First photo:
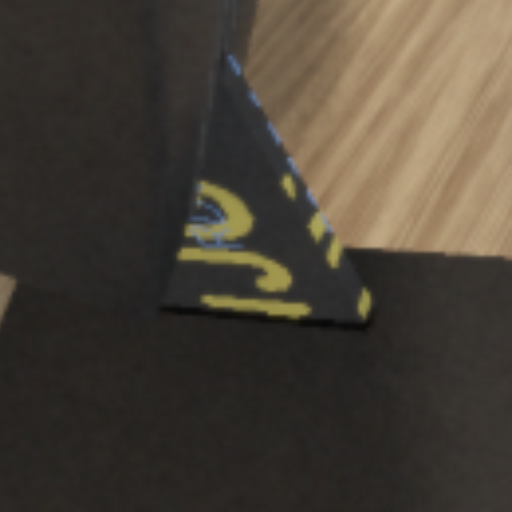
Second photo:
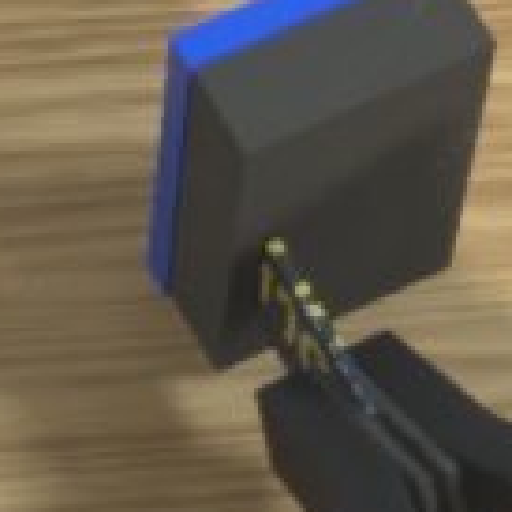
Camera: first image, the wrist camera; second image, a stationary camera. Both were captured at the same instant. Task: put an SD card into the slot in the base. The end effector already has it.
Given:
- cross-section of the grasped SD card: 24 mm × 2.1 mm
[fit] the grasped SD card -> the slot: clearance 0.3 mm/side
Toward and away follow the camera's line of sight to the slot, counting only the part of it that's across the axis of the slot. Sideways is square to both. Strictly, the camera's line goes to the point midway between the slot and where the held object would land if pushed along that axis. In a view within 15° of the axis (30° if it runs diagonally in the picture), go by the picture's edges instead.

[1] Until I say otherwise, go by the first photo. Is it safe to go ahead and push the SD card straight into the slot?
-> Yes. It's lined up and straight, so guide it straight in.
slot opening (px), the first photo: (248, 305)
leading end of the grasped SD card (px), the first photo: (248, 302)
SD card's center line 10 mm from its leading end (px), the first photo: (204, 241)
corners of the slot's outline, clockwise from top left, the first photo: (138, 283), (376, 303), (367, 329), (130, 307)
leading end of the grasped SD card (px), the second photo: (265, 276)
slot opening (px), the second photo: (265, 275)
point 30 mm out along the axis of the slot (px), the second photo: (363, 437)
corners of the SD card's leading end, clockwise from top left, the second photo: (265, 241), (277, 235), (266, 311), (254, 317)
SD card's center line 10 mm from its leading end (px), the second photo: (297, 330)
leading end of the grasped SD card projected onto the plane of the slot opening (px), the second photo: (265, 275)
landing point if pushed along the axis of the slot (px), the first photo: (249, 304)
